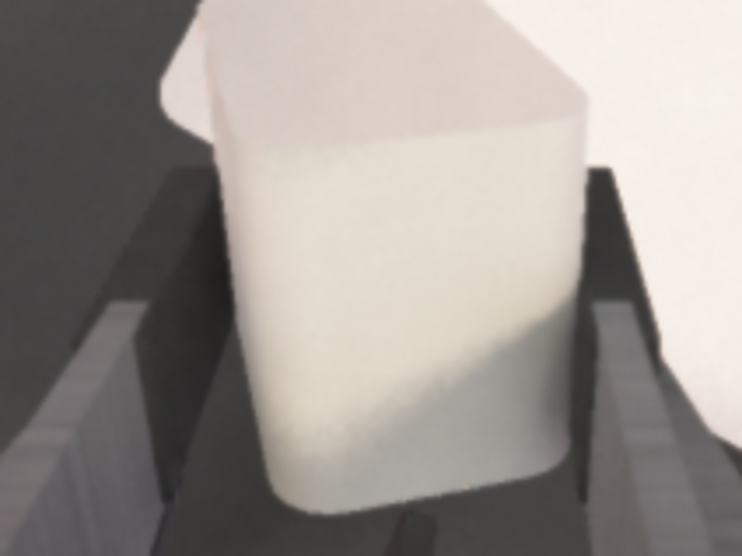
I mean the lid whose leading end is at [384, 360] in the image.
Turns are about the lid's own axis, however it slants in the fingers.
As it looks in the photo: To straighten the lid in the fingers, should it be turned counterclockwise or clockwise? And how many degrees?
clockwise, 16 degrees
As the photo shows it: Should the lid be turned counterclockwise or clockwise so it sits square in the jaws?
clockwise
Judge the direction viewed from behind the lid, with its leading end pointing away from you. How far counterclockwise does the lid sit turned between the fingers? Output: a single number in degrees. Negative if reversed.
16
